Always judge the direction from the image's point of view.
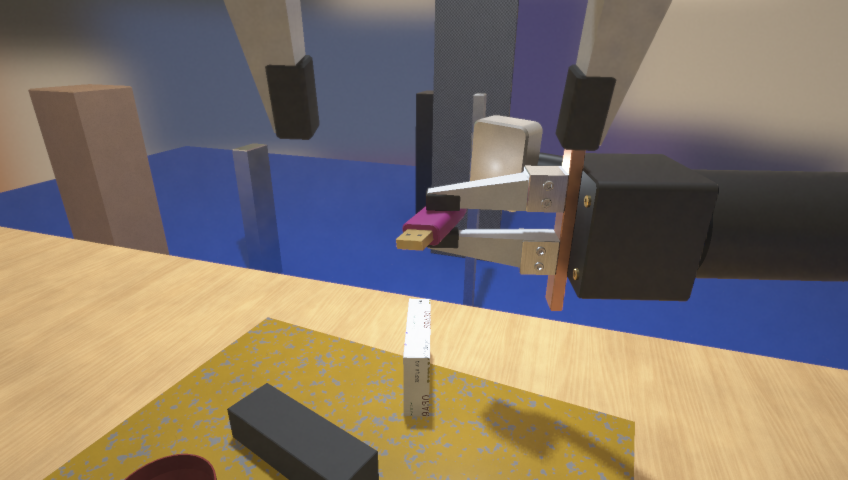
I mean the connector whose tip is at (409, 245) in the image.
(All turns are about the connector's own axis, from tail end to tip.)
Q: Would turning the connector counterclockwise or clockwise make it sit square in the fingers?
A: clockwise
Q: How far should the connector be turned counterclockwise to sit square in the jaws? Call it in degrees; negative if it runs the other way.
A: -6
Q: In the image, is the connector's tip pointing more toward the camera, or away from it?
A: toward
